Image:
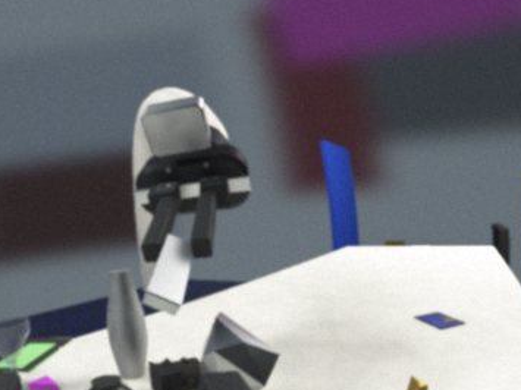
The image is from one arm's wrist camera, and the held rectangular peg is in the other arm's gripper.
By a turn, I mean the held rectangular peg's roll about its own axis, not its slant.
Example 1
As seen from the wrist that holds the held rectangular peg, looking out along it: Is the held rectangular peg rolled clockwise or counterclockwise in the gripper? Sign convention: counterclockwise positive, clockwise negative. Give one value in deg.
32
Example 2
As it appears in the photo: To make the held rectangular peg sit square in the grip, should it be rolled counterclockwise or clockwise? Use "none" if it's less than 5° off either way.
counterclockwise
